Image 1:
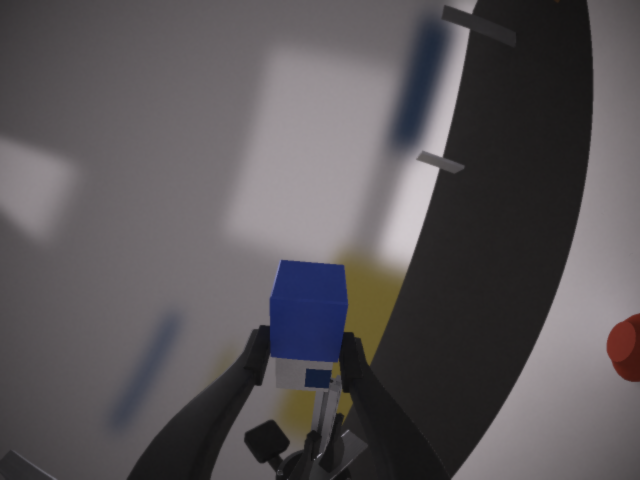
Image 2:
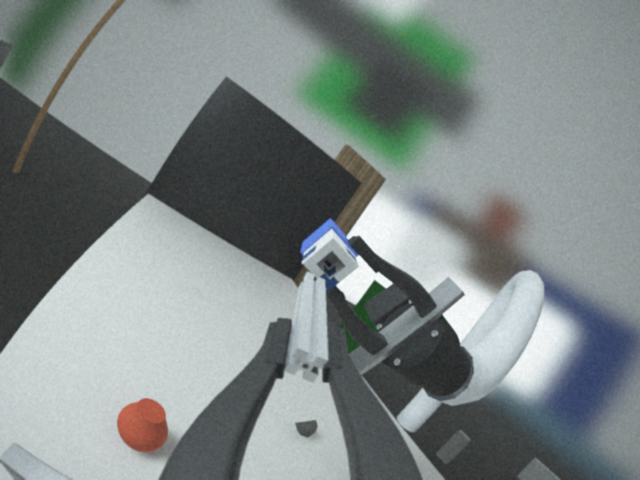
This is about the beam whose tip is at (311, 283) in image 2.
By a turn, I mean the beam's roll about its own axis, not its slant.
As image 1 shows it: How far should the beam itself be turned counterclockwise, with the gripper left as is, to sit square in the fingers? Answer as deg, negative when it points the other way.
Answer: -22
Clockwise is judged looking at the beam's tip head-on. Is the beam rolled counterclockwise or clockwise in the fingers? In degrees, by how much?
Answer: Counterclockwise, 22 degrees
